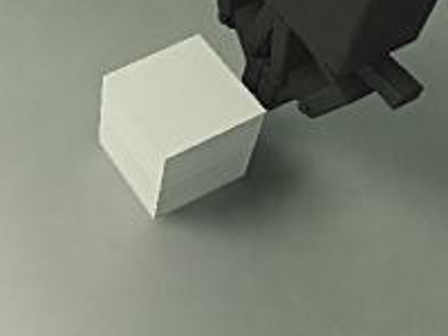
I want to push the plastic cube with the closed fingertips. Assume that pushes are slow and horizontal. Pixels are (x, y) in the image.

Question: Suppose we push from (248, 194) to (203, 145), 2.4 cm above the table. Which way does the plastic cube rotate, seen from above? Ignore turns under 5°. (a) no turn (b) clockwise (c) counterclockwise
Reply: a
